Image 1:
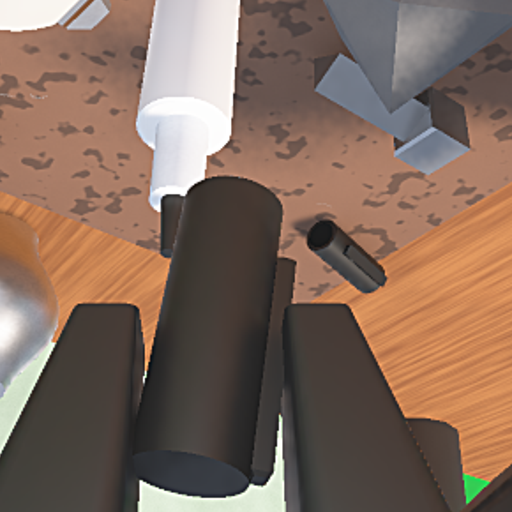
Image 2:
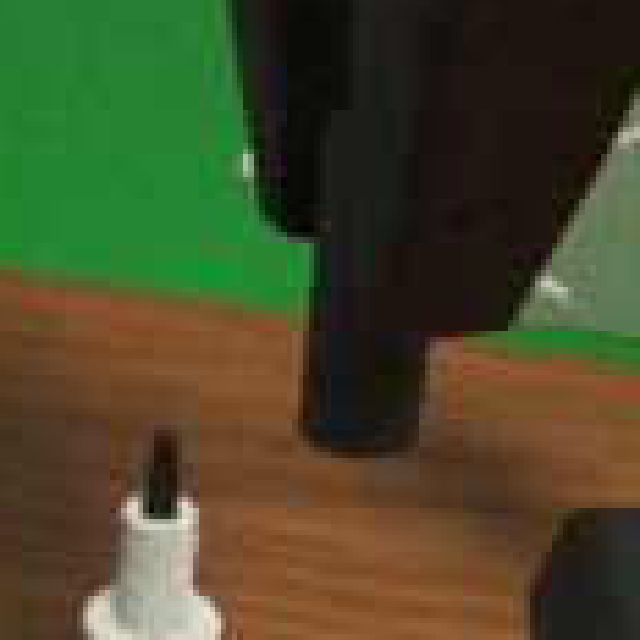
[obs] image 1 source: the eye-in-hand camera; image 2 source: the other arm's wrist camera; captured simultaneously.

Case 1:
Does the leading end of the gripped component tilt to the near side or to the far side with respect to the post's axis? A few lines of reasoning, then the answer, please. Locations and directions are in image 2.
If it were straight, the gripped component would be seen about 61° from end-on
It's seen about 66° from end-on
Its back end leans 66 - 61 = 5° to the far side, so its leading end points to the near side
Final answer: Near side
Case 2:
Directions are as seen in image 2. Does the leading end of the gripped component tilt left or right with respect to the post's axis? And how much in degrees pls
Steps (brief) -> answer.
Leading end at x=357, y=433
10 mm back along its center line: x=366, y=350
If it were straight, that would be at x=368, y=353
The difference has a component of 1.4 px left
At about 9.17 px/mm, that's 1.4 / 9.17 = 0.2 mm
Its back end leans asin(0.2 / 10) = 1° that way, so its leading end points right
Final answer: Right, 1°
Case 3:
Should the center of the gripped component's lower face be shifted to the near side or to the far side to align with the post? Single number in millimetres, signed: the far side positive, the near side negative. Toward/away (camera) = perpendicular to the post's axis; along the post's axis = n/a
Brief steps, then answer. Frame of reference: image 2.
Image 2: leading end at x=357, y=433, post at x=166, y=437
Image 1: leading end at x=233, y=205, post at x=168, y=253
Let g be the gap along the axis, d the offset away from image 2's camera, and s the offset to the right in image 2
s ≈ 21.3 mm
In image 2 it looks 1.9 mm out along the axis: 0.87 g + 0.49 d - 0.03 s = 1.9
In image 1 it looks 8.0 mm across the axis (right is positive): -0.94 d + 0.34 s = 8.0
Solving: g = 3.4 mm, d = -0.8 mm
Final answer: 0.8
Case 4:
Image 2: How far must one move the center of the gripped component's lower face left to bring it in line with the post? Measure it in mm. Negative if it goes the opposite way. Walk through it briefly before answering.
Leading end at x=357, y=433, post at x=166, y=437
Gap along the axis ≈ 3.4 mm
Pushed straight on, it lands at x=353, y=459
Its miss has a component of 189.5 px right
Scale that way ≈ 8.91 px/mm
Offset = 189.5 / 8.91 = 21.3 mm
Final answer: 21.3
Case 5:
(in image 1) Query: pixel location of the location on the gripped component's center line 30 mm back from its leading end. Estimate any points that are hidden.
x=197, y=416
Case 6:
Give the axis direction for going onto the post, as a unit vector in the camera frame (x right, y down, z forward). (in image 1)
[0.07, -0.79, 0.62]
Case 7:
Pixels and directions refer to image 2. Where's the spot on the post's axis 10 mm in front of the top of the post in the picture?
x=172, y=358
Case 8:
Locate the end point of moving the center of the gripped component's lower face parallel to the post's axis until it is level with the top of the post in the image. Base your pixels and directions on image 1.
x=234, y=185
